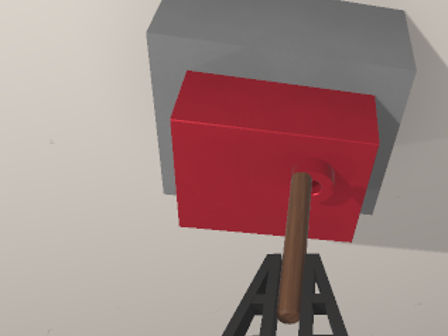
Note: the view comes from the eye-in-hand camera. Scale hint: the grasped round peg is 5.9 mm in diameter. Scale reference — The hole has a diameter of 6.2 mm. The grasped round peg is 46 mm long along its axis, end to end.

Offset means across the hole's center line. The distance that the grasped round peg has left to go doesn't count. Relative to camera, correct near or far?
Far
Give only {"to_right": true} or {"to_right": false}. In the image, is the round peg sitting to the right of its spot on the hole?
{"to_right": false}
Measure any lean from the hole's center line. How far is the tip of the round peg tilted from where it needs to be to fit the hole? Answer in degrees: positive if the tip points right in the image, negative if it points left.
+2°
